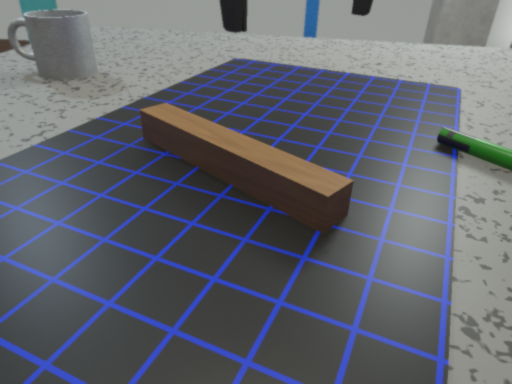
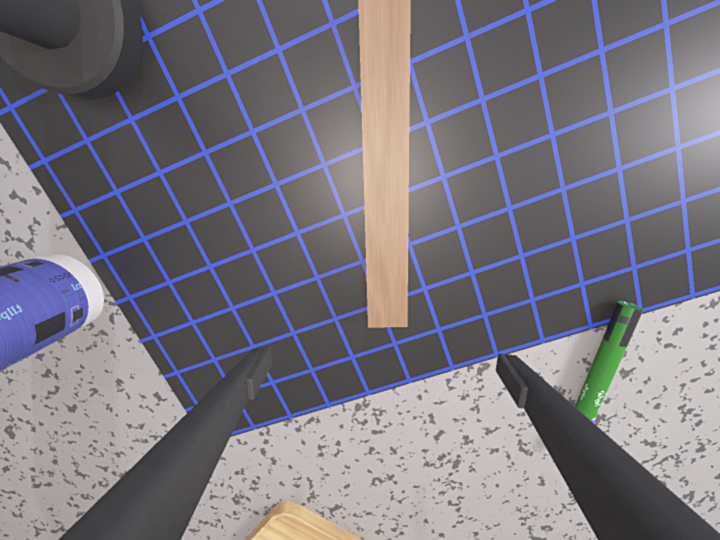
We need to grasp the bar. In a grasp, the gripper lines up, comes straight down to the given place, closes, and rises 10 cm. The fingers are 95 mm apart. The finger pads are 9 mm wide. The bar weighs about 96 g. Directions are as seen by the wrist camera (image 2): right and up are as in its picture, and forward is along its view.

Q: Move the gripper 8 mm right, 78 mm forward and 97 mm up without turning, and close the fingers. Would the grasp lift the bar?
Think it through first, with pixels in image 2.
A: Open fingertips: [315, 180] and [457, 181]
Their height above the table: 16 mm
Way in: clear.
The fingers overlap it by 11 mm from their tips.
Width at the pads: 28 mm
Once gripped, the pads press on it head-on.
Weight: about 96 g
Center of mass: [385, 181], 1 mm horizontally from the middle of where it's gripped
The pads can hold that.
Answer: Yes
